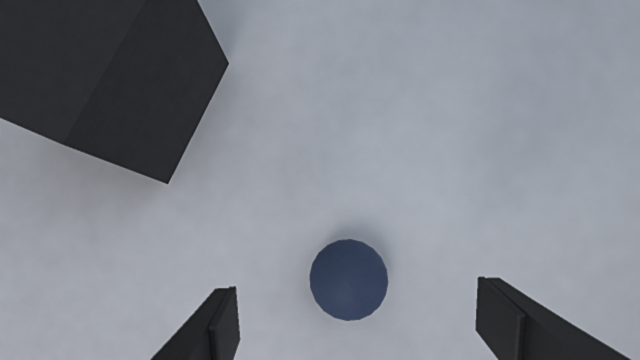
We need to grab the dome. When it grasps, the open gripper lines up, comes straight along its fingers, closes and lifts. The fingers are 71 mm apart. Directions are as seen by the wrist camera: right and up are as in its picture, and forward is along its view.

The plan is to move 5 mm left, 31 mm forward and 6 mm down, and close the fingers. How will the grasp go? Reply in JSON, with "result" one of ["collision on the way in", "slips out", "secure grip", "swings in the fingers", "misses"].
{"result": "slips out"}
